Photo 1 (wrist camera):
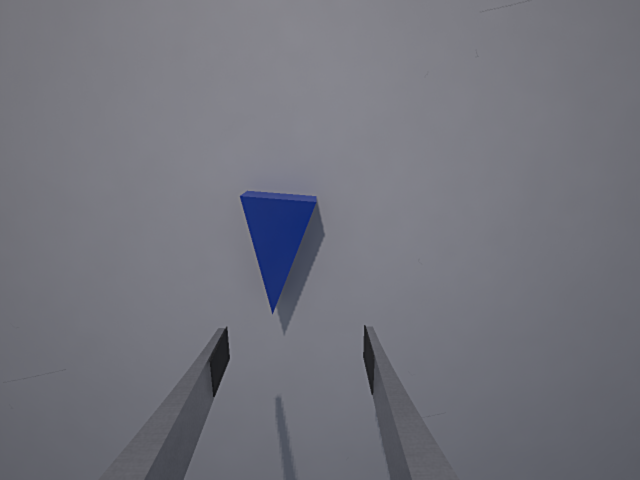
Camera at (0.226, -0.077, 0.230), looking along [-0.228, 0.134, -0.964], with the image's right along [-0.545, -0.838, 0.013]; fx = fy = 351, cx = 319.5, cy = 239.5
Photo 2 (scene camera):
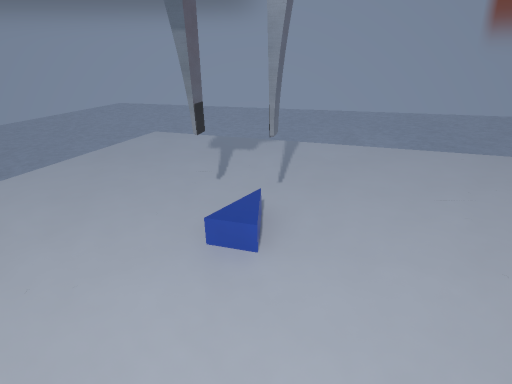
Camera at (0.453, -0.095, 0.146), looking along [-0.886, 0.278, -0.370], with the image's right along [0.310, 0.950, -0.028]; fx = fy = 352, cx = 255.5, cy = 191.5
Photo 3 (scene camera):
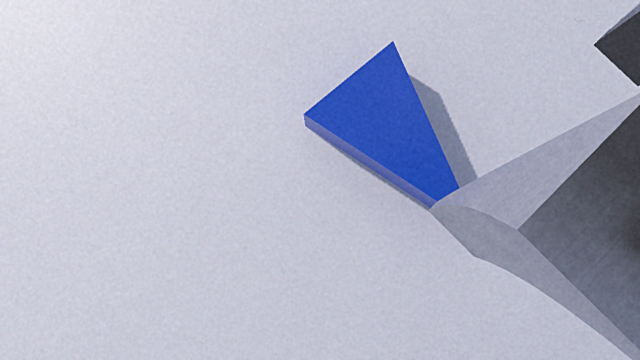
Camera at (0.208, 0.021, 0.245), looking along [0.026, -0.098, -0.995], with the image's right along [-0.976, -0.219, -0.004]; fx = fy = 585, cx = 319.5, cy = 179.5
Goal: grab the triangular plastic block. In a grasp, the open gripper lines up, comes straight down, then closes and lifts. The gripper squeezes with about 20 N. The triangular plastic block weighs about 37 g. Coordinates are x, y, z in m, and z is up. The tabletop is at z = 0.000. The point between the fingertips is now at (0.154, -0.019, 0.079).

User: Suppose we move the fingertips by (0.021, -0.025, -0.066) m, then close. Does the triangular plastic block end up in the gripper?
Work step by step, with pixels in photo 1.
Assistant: Open fingertips: (265, 242) and (366, 241)
Their height above the table: 0.013 m
Way in: a finger hits the triangular plastic block at (263, 260).
Answer: No

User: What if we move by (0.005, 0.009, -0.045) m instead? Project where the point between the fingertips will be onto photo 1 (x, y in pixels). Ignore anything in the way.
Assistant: (283, 302)
